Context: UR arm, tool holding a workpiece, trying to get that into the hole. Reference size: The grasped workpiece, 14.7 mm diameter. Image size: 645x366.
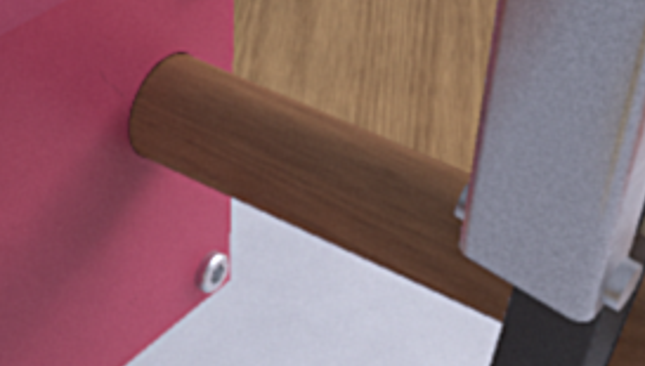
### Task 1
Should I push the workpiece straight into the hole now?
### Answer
Yes. It's lined up and straight, so guide it straight in.
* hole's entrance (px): (166, 105)
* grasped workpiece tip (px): (166, 106)
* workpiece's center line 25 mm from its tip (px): (321, 174)
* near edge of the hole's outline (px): (136, 92)
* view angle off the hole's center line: 57.0°
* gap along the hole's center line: 0.2 mm
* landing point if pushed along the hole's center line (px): (165, 105)
